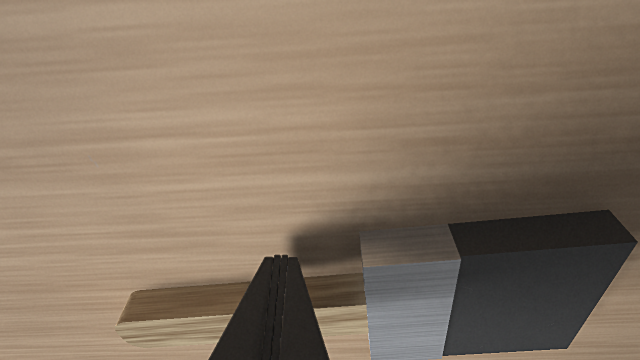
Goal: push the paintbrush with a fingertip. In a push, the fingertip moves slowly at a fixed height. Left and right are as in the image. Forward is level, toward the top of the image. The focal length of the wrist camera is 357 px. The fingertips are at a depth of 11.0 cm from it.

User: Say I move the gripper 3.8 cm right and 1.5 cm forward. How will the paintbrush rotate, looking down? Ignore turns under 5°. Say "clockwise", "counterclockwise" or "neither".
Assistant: clockwise

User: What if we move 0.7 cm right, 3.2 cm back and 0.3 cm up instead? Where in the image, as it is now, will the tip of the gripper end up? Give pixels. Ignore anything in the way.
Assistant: [308, 333]

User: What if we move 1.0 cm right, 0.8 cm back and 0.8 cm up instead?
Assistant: [315, 309]
